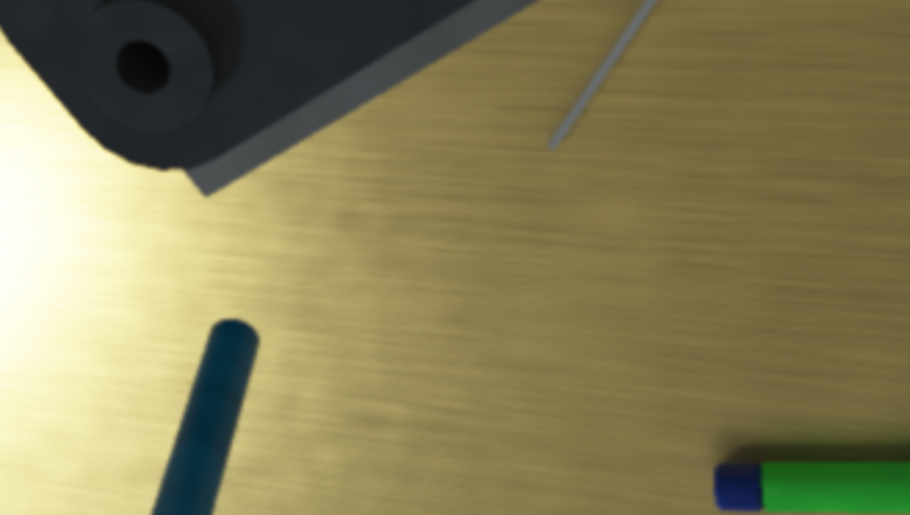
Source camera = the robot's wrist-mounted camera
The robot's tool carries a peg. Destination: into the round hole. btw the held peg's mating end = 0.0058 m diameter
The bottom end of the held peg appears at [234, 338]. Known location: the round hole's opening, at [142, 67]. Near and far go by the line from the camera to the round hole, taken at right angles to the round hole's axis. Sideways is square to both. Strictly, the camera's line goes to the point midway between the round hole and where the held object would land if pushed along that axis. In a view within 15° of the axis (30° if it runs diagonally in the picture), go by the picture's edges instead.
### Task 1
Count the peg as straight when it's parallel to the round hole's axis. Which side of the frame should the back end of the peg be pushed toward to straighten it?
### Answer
Left
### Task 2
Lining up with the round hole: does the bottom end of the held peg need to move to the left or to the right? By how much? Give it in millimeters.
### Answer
25 mm left
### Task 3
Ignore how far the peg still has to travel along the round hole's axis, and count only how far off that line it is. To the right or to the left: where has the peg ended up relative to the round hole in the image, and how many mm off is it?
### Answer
To the right, 25 mm
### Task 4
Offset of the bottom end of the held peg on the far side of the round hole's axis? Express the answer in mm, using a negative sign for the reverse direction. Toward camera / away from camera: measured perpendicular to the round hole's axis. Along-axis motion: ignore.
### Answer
+12
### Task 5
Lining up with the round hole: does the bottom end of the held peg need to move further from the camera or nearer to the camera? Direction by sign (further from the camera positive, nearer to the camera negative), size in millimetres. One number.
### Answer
-12
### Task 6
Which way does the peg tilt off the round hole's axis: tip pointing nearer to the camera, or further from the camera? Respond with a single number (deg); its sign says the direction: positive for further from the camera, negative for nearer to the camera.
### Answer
+3
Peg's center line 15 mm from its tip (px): [208, 426]
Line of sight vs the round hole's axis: 33 degrees
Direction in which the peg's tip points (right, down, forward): [0.25, -0.55, 0.80]
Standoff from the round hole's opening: 19 mm
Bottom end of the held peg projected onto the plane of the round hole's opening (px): [278, 247]
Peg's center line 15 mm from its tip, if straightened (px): [193, 423]
